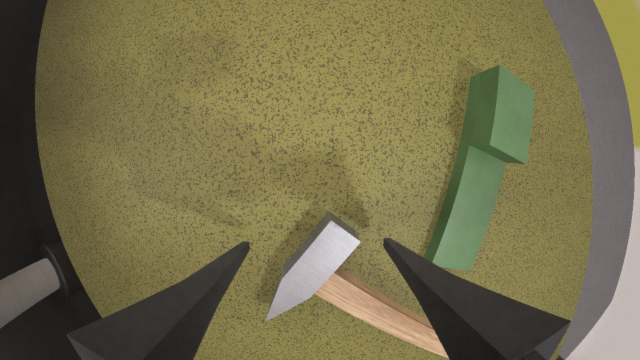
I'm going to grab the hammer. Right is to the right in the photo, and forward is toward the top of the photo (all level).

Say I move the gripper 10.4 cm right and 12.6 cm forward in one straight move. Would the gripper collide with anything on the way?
Yes.

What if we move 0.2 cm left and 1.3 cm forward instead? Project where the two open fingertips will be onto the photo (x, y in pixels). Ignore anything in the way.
[245, 227] and [381, 224]

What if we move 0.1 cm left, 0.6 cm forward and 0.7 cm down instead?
[250, 233] and [380, 230]

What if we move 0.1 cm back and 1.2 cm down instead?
[253, 240] and [378, 237]
